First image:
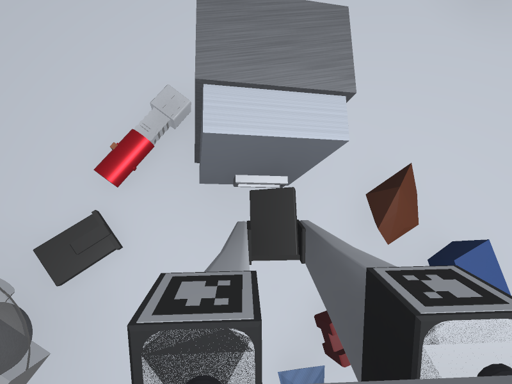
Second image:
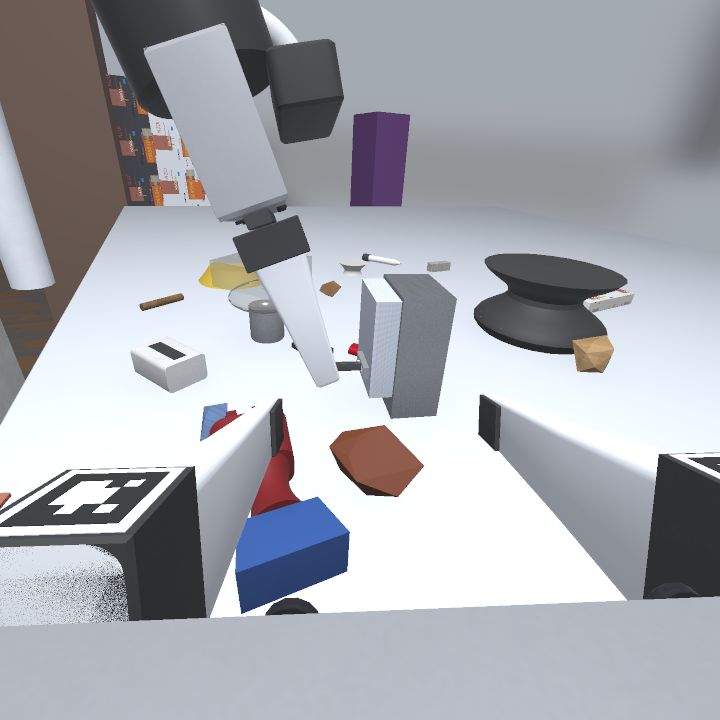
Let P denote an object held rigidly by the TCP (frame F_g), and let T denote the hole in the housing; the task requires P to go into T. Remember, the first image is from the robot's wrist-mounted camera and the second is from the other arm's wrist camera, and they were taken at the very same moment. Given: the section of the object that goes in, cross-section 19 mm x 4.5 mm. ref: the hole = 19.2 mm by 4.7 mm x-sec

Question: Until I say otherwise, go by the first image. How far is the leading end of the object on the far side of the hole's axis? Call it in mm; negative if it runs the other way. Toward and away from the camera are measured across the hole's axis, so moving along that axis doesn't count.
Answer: -0.9
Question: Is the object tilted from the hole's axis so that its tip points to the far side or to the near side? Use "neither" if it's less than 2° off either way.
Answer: neither
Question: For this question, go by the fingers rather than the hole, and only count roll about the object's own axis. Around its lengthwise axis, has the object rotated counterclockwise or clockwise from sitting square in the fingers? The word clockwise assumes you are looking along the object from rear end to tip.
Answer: Counterclockwise
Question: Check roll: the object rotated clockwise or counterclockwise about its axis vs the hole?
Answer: Counterclockwise
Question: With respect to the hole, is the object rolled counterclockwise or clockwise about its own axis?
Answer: Counterclockwise
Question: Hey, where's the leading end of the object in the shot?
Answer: [272, 189]
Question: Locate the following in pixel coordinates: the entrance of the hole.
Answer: [260, 185]
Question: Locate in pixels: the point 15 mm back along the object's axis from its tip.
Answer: [273, 225]
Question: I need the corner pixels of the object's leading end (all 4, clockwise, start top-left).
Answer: [249, 190], [294, 186], [295, 188], [252, 192]
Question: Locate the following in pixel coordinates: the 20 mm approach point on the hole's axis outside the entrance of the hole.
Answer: [261, 232]
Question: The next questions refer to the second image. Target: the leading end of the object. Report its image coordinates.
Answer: [358, 365]
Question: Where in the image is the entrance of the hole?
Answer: [359, 364]
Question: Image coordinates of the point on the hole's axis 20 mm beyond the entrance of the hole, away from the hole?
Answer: [327, 366]
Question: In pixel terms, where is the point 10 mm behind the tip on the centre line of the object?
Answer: [341, 366]
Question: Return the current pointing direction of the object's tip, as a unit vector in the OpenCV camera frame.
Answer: [0.98, -0.03, 0.18]
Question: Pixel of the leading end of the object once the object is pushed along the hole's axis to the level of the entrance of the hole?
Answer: [361, 365]
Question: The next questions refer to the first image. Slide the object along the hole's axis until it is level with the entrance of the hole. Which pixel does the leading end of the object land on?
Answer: [272, 184]
